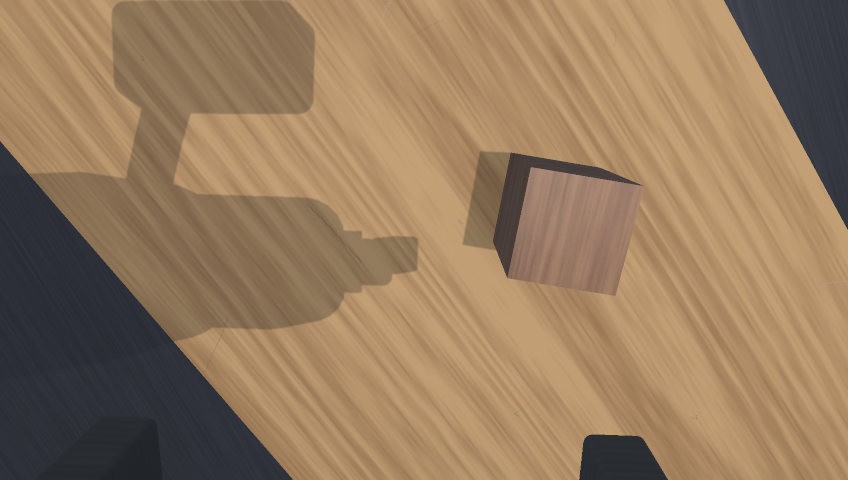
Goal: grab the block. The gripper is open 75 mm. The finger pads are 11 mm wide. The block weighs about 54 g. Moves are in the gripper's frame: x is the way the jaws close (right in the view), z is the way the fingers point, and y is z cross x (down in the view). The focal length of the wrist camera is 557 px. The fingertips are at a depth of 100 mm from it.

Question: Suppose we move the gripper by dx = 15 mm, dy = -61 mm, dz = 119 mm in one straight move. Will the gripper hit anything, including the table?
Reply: No.

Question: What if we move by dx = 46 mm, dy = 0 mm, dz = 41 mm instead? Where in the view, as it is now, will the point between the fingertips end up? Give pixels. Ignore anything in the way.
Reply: (572, 364)

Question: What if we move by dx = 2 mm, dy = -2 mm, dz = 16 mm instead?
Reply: (386, 401)
